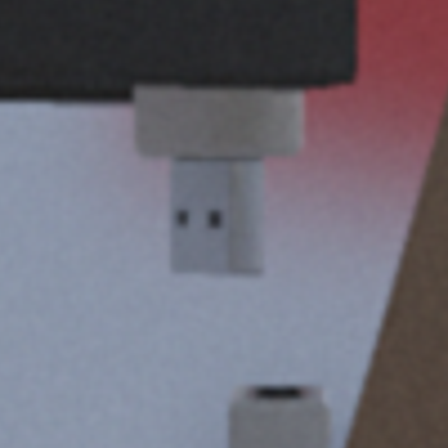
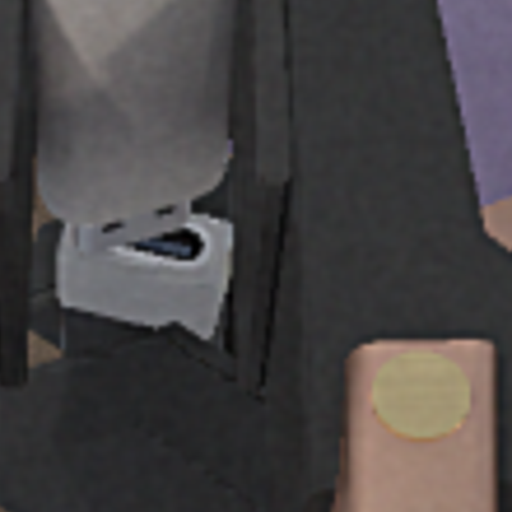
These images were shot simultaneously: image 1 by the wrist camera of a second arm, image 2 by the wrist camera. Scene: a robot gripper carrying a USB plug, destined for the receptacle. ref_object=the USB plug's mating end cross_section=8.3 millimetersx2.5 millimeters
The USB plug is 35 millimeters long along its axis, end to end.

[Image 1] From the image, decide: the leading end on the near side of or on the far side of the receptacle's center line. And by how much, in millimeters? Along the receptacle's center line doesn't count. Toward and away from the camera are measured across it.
far side, 0.1 mm
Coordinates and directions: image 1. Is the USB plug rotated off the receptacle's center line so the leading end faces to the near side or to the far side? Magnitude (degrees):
0°
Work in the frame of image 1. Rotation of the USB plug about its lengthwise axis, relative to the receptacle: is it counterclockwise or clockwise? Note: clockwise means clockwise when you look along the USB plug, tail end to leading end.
counterclockwise
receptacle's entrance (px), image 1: x=278, y=392
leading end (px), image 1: x=216, y=273
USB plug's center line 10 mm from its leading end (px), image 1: x=216, y=107
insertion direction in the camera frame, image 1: [0.00, 1.00, -0.01]
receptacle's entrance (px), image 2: x=145, y=236
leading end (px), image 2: x=132, y=228
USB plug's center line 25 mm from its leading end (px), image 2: x=134, y=13
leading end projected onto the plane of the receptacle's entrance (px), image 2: x=131, y=279
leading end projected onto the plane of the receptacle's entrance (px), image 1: x=216, y=392
